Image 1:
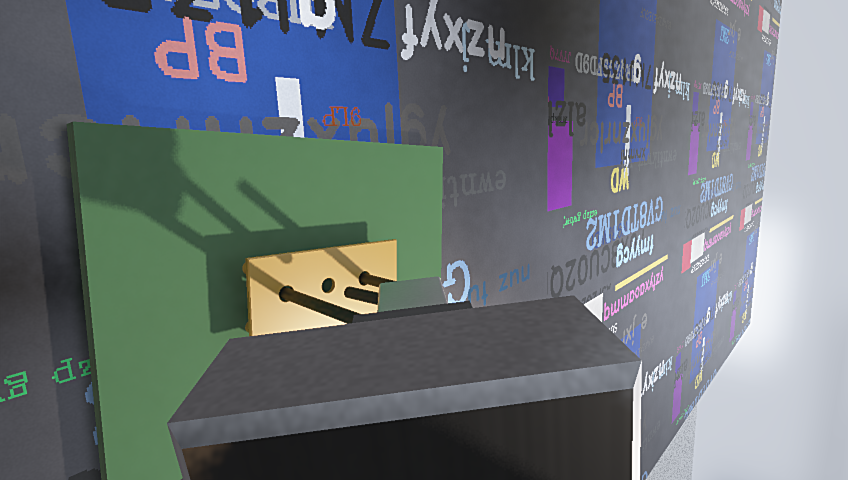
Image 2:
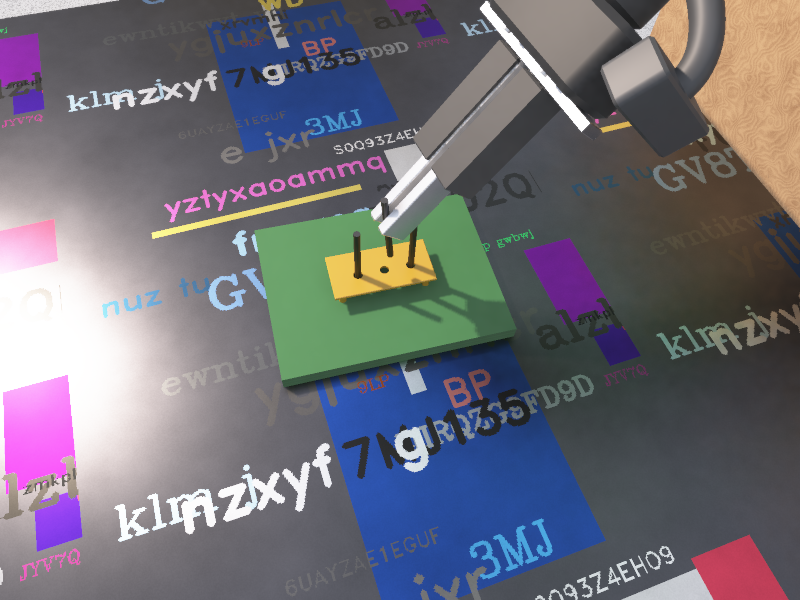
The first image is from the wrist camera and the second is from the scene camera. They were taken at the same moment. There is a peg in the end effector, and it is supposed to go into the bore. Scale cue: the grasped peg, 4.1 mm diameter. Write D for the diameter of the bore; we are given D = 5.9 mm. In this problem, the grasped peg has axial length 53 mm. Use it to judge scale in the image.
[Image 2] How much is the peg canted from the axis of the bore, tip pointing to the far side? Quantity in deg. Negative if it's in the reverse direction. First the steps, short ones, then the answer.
Tip at [390, 254]
50 mm back along its center line: [384, 204]
If it were straight, that would be at [392, 201]
The difference has a component of 2.9 px to the near side
At about 1.4 px/mm, that's 2.9 / 1.4 = 2.1 mm
Its back end leans asin(2.1 / 50) = 2° that way, so its tip points to the far side
So: 2
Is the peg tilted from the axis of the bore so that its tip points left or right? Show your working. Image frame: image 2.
Tip at [390, 254]
50 mm back along its center line: [384, 204]
If it were straight, that would be at [392, 201]
The difference has a component of 7.7 px left
At about 1.82 px/mm, that's 7.7 / 1.82 = 4.2 mm
Its back end leans asin(4.2 / 50) = 5° that way, so its tip points right
So: right
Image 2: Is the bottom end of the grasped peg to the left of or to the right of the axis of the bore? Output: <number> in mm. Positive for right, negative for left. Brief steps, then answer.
Tip at [390, 254], bore at [384, 269]
Gap along the axis ≈ 16.8 mm
Pushed straight in, it lands at [389, 270]
Its miss has a component of 5.1 px right
Scale that way ≈ 1.57 px/mm
Offset = 5.1 / 1.57 = 3.2 mm
So: 3.2
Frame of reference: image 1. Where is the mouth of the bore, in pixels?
[328, 285]
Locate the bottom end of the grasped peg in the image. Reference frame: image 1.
[348, 292]
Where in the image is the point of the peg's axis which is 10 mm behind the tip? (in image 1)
[368, 296]
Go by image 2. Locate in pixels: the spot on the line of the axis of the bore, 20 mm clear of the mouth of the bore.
[385, 251]
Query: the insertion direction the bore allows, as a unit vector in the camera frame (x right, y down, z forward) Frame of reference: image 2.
[-0.04, 0.53, 0.85]
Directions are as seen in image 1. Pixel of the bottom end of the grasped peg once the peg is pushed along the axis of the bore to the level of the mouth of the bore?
[321, 283]
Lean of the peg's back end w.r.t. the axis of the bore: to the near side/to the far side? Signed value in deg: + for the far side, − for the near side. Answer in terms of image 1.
4
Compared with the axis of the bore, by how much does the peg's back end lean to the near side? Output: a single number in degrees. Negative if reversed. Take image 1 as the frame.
-4
